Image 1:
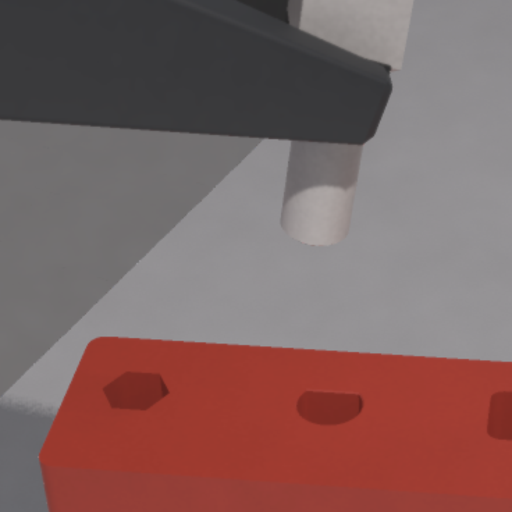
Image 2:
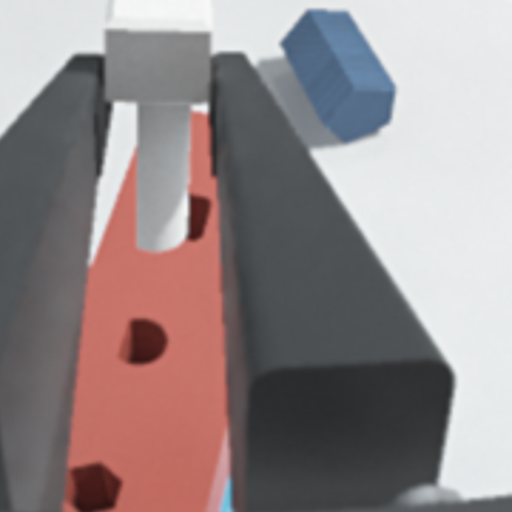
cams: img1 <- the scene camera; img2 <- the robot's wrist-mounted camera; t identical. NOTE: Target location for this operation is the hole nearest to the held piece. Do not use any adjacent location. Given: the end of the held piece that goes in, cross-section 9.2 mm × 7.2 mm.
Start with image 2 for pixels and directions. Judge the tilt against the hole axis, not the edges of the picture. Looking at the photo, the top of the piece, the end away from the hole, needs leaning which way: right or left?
left

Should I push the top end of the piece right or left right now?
Left

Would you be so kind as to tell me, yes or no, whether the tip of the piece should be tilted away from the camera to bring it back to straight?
Yes

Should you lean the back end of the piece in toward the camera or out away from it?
toward

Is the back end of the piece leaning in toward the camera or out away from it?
away

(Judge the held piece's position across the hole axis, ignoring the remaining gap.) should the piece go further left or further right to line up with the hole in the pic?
further left

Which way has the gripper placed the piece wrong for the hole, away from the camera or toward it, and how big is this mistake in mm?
Toward the camera, 1.6 mm.

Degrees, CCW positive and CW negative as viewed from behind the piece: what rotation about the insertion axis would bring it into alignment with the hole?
-14°
